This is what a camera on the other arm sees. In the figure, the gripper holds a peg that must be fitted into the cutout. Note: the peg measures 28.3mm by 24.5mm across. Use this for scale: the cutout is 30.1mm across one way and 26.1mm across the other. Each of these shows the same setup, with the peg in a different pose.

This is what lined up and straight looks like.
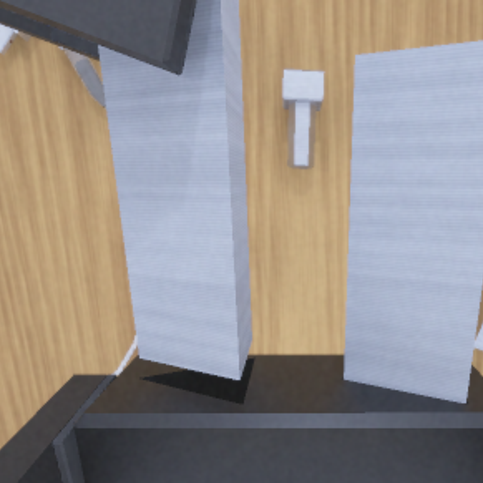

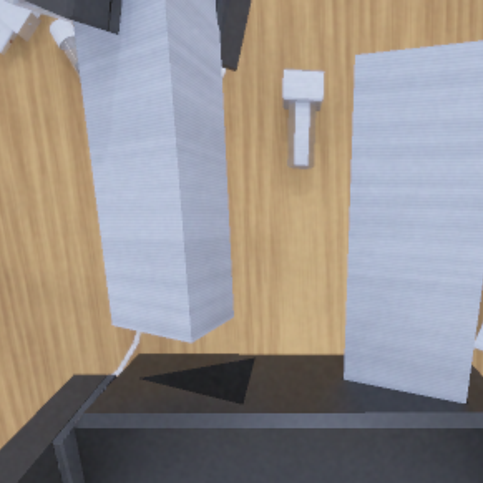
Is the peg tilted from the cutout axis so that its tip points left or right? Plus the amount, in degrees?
Left, 1°

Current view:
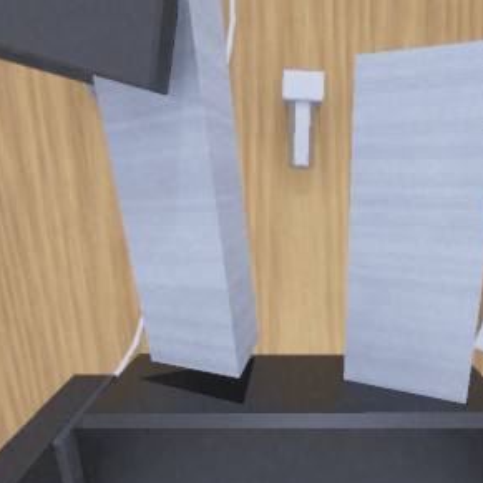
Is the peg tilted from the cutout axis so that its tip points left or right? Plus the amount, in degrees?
Right, 4°

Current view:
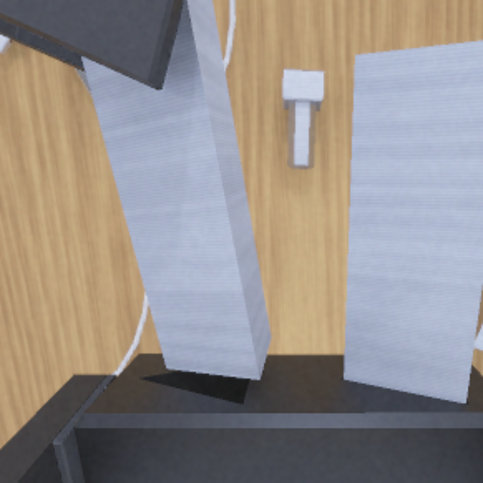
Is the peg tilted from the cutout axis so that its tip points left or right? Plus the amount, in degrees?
Right, 8°

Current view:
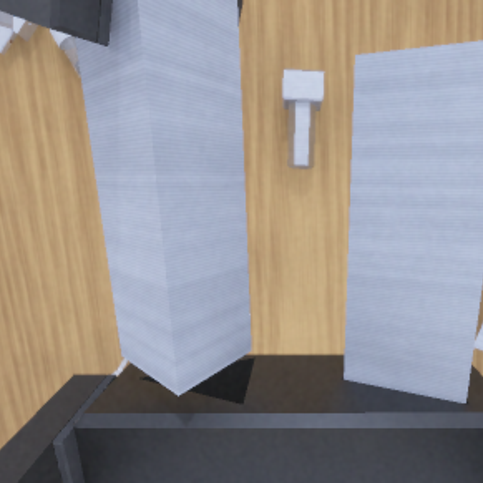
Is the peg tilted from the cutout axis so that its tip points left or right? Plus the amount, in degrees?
0°

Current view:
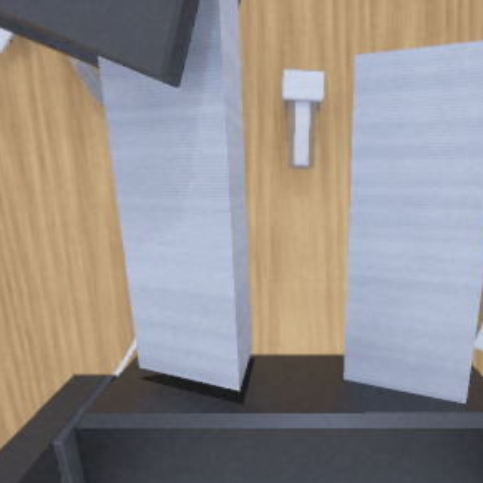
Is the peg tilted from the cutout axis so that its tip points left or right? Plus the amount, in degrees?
0°

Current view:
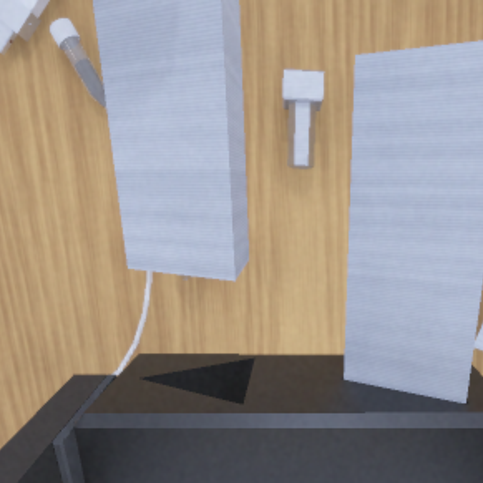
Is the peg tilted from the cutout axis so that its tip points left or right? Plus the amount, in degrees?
0°

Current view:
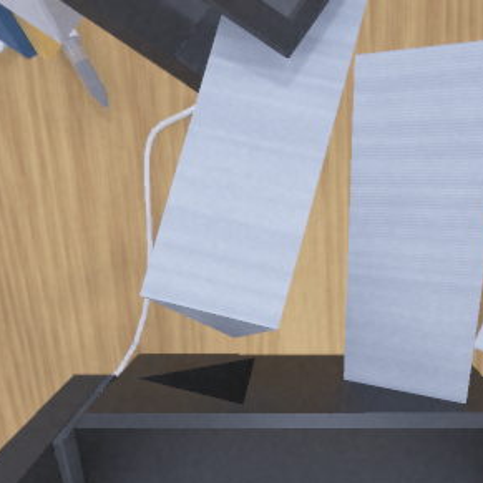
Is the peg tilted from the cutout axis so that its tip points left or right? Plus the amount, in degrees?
Left, 19°
